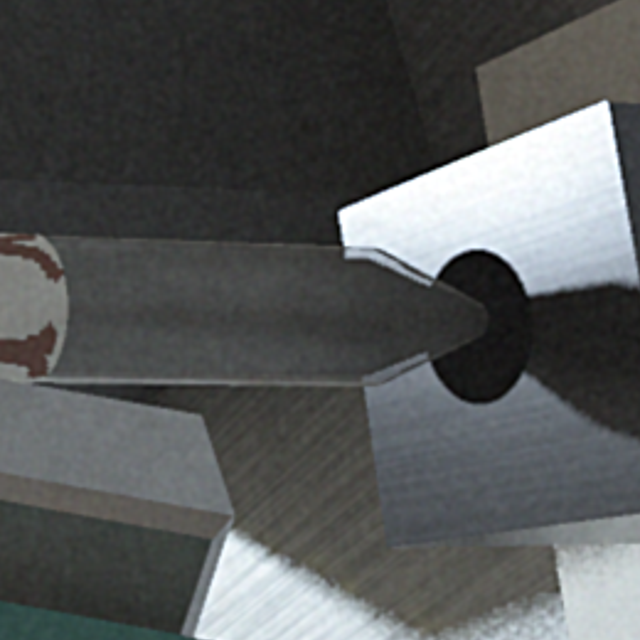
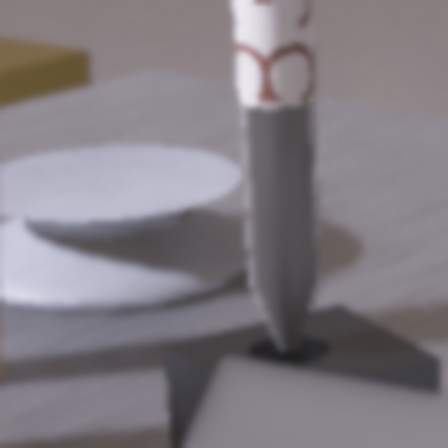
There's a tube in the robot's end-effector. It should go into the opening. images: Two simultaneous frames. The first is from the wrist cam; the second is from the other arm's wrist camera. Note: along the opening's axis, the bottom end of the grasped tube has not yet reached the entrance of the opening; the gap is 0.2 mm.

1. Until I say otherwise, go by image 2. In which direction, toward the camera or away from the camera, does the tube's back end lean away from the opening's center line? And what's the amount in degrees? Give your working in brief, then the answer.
If it were straight, the tube would be seen about 69° from end-on
It's seen about 69° from end-on
Its back end leans 69 - 69 = 0°
Answer: 0°

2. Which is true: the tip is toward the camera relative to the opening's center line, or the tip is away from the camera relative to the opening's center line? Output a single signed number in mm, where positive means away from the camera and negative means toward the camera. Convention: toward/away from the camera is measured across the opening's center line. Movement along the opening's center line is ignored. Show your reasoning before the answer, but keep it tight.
Image 2: tip at [289, 348], opening at [289, 350]
Image 1: tip at [476, 319], opening at [476, 326]
Let g be the gap along the axis, d the offset away from image 2's camera, and s the offset to the right in image 2
s ≈ 0.0 mm
In image 2 it looks 0.4 mm out along the axis: 0.93 g + 0.36 d = 0.4
In image 1 it looks -0.7 mm across the axis (down is positive): -0.96 d + 0.28 s = -0.7
Solving: g = 0.1 mm, d = 0.7 mm
Answer: 0.7
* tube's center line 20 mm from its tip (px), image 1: [290, 314]
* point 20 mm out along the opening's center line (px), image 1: [291, 322]
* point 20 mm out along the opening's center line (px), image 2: [284, 244]
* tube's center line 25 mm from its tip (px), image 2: [283, 215]
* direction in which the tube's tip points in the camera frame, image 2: [0.02, 0.95, 0.33]
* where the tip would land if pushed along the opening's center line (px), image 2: [289, 348]
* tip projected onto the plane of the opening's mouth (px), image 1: [477, 319]
